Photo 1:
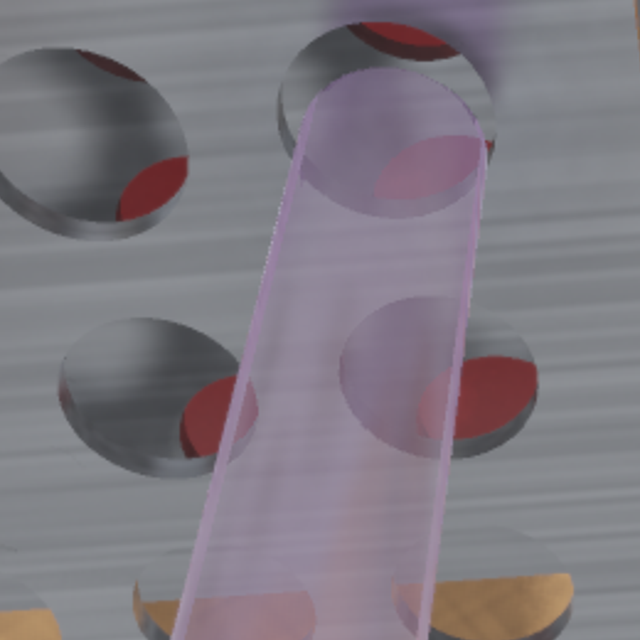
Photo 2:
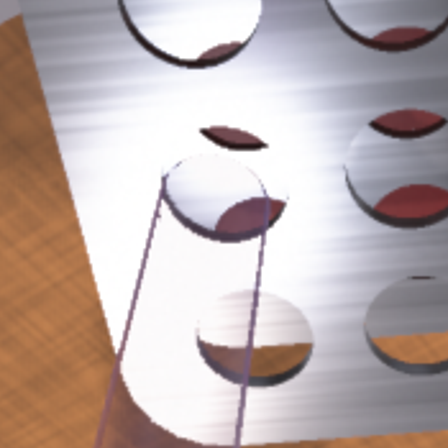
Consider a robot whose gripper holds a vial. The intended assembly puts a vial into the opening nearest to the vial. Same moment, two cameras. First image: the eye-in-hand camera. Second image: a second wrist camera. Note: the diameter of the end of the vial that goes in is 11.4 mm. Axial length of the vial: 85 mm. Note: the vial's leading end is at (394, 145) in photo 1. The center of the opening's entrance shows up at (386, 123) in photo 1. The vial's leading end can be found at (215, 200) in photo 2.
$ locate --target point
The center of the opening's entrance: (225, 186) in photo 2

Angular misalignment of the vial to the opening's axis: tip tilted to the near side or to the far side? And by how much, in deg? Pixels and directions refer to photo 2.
0°
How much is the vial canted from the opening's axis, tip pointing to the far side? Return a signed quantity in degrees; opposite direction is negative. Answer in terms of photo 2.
0
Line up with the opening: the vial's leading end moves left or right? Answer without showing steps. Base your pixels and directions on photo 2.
Right
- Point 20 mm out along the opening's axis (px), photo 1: (350, 305)
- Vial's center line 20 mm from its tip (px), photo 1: (359, 332)
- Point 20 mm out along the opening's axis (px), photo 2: (206, 291)
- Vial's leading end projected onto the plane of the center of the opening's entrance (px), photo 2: (217, 186)
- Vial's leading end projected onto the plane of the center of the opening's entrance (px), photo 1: (399, 122)
